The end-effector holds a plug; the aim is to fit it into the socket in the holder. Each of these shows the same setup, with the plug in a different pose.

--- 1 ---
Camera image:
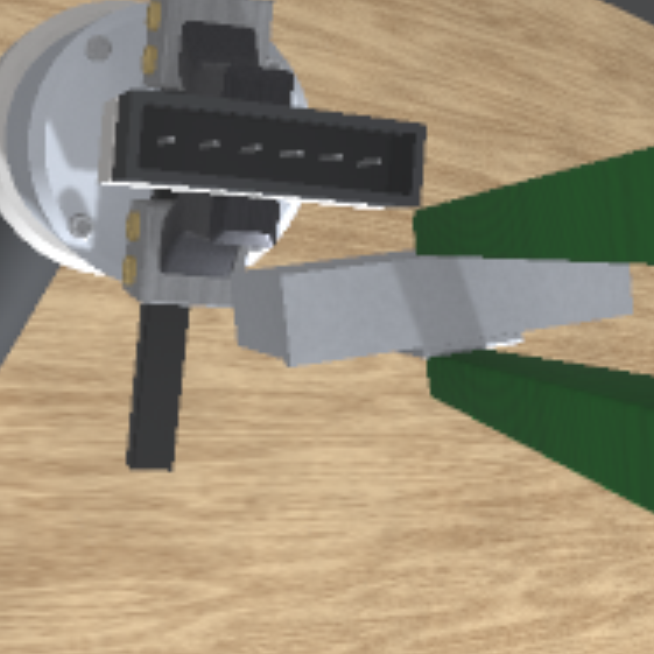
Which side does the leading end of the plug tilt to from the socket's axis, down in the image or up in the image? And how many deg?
2° down

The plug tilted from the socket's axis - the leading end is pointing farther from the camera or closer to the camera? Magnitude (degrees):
1° farther
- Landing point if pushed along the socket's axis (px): [323, 277]
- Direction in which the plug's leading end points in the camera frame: [-0.20, -0.08, 0.98]
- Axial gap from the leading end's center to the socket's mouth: 22 mm

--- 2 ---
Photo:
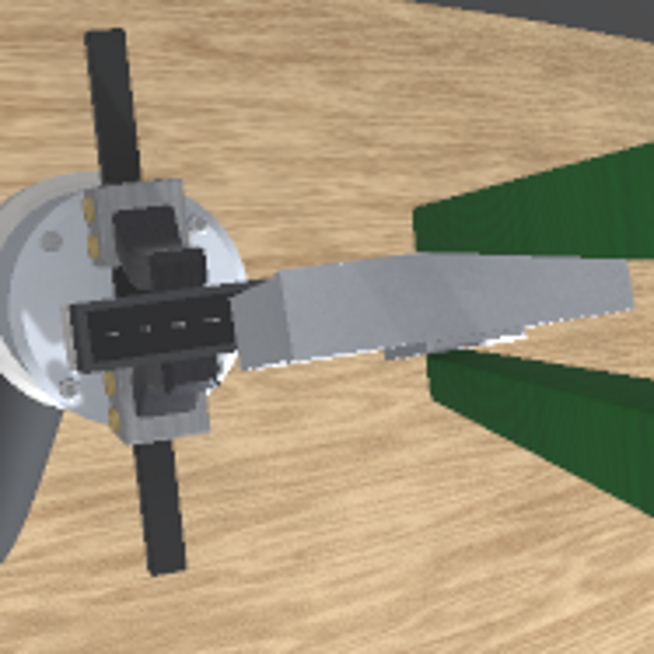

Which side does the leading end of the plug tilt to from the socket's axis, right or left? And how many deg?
0°

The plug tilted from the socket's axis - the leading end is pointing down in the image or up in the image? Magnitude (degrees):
5° down
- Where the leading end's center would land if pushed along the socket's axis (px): [239, 318]
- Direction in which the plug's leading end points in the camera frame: [-0.19, 0.08, 0.98]

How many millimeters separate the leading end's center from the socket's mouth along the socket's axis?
Can't tell exactly from nearly end-on: roughly 52 to 73 mm. A look from the side would help.

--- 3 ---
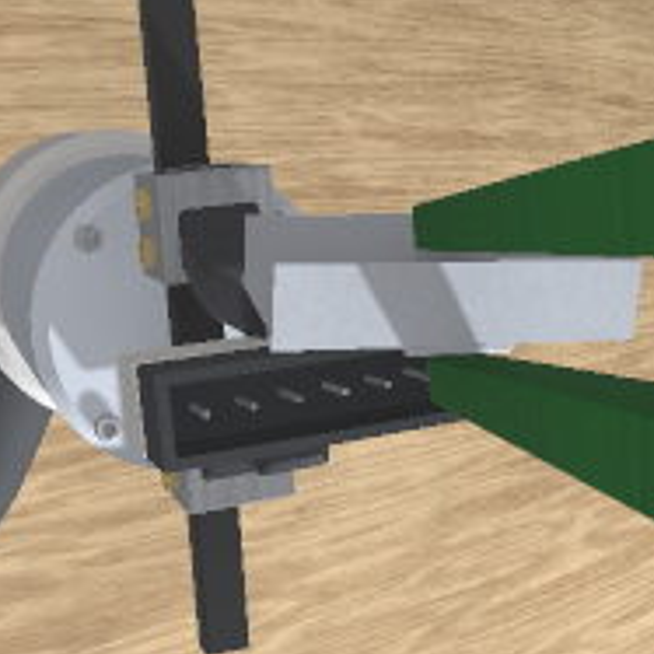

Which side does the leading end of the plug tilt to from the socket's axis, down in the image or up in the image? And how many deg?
16° up

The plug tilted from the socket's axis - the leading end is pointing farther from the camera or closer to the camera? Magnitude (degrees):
5° farther
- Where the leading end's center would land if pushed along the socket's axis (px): [387, 247]
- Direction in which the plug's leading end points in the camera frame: [-0.09, -0.34, 0.94]
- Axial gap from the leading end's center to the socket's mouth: 5 mm

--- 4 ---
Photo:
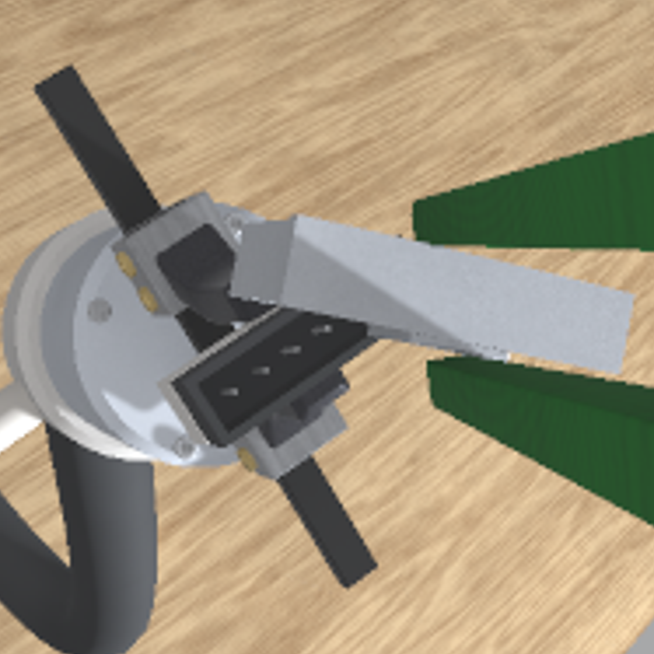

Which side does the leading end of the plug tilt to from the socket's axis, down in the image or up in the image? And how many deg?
8° up

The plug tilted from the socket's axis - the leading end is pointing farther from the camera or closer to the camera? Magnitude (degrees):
0°
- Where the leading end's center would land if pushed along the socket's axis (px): [288, 315]
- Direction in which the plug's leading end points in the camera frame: [-0.20, -0.08, 0.98]
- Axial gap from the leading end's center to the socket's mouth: 41 mm

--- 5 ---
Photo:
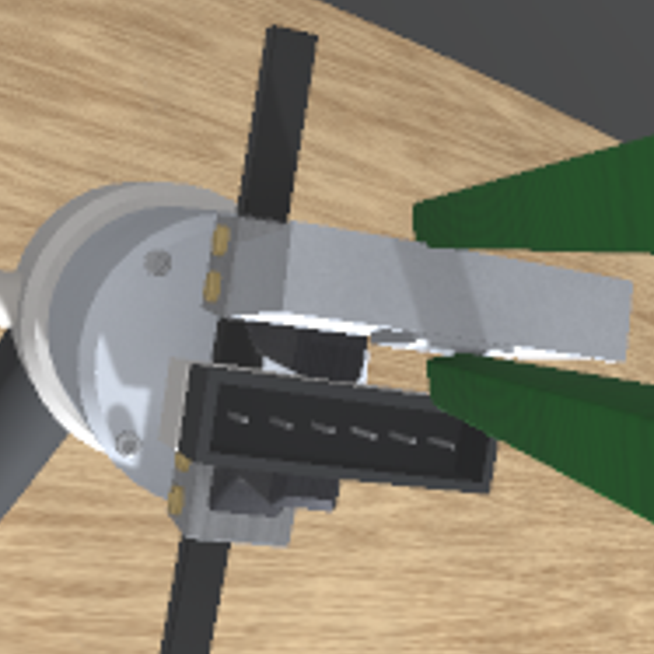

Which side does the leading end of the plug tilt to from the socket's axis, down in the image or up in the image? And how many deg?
3° down
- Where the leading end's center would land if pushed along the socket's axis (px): [351, 301]
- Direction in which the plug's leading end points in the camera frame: [-0.21, 0.00, 0.98]
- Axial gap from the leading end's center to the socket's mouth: 12 mm

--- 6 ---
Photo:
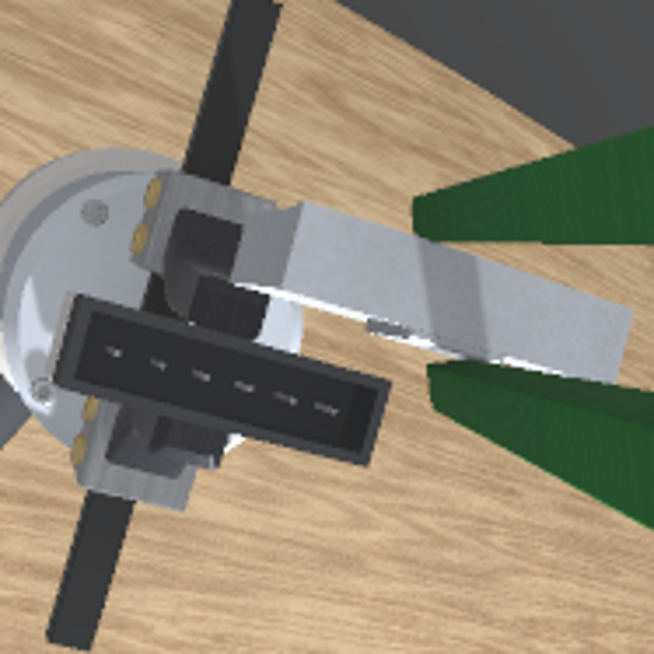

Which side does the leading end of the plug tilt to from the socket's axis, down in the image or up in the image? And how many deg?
0°

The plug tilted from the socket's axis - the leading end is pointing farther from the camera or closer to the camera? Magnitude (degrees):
2° closer
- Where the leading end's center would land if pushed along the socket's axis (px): [353, 289]
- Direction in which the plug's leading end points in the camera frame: [-0.20, -0.08, 0.98]

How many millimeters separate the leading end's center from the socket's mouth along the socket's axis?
Can't tell exactly from nearly end-on: roughly 2 to 18 mm. A look from the side would help.
